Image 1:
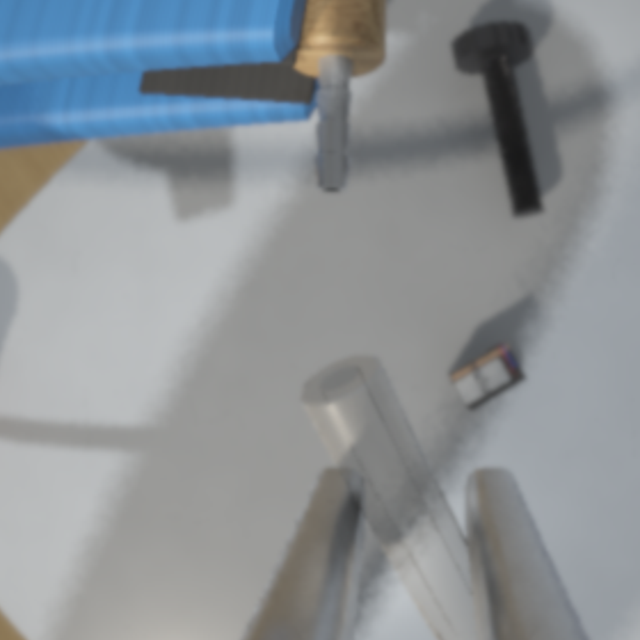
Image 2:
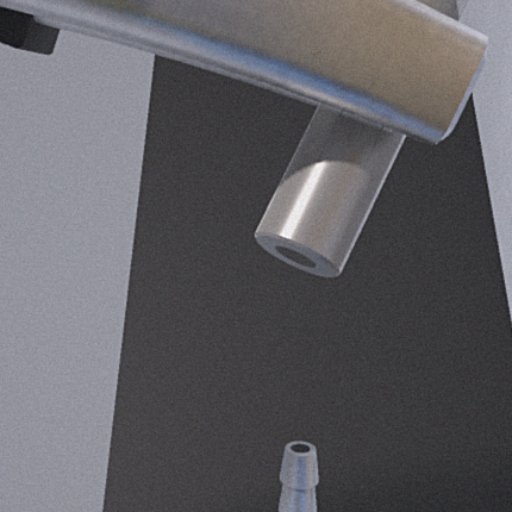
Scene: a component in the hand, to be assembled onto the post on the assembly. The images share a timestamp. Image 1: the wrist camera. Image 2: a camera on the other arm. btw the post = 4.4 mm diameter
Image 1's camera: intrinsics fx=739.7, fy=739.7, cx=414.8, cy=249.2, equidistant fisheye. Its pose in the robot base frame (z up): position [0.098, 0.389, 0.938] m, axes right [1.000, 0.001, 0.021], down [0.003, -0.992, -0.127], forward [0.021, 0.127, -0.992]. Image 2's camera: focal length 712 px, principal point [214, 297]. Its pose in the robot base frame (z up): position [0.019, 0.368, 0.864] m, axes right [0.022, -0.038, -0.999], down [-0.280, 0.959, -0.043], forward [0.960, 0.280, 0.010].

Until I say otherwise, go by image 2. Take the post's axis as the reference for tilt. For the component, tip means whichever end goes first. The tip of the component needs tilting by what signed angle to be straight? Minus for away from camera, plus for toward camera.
-27°
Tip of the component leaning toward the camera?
Yes
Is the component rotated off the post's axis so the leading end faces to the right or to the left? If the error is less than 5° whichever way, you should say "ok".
Left
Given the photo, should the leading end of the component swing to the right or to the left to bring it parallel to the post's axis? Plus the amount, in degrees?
Right, 23°
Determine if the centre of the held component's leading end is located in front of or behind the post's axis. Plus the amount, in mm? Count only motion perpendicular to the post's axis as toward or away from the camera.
Behind, 1 mm
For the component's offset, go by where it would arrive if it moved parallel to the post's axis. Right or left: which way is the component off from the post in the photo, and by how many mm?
Left, 1 mm
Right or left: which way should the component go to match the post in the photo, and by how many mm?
Right, 1 mm
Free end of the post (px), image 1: [331, 189]
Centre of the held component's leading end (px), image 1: [339, 378]
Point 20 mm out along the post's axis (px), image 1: [329, 364]
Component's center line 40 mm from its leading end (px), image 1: [462, 612]
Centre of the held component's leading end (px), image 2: [295, 256]
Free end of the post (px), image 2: [300, 448]
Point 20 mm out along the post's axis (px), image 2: [308, 273]
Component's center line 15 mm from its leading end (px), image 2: [355, 133]
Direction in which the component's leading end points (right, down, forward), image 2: [-0.44, 0.89, -0.12]
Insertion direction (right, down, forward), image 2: [-0.01, 0.96, 0.28]
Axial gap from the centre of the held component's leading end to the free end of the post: 21 mm
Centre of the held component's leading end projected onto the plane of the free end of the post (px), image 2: [287, 442]
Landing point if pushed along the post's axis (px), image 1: [341, 187]
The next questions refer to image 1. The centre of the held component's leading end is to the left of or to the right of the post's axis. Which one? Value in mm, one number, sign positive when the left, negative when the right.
-1
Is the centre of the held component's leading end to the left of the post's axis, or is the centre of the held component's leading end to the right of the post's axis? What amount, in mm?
Right, 1 mm
